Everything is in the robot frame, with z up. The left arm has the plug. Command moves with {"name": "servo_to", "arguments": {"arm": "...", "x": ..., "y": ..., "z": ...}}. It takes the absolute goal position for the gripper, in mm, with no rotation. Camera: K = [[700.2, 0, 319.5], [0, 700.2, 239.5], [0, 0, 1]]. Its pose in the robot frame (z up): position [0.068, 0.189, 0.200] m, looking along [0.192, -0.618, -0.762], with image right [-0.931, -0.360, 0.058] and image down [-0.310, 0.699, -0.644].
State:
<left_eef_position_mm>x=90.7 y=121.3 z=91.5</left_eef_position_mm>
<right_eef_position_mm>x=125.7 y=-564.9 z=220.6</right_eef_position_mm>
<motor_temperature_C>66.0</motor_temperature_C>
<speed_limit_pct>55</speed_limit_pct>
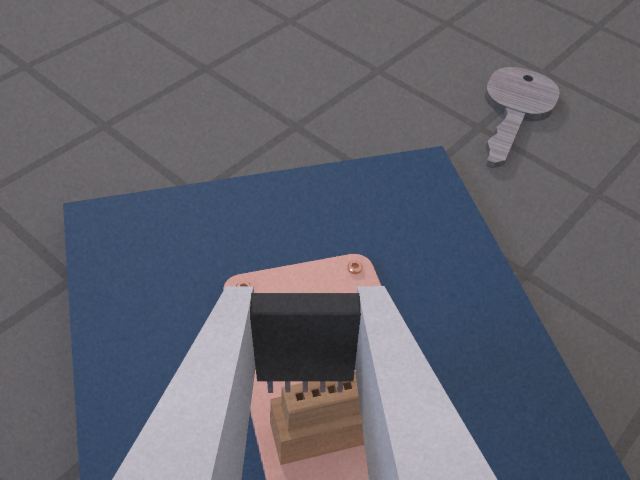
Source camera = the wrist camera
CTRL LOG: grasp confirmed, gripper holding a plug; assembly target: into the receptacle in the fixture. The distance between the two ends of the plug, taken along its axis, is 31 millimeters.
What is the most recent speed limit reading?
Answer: 55%
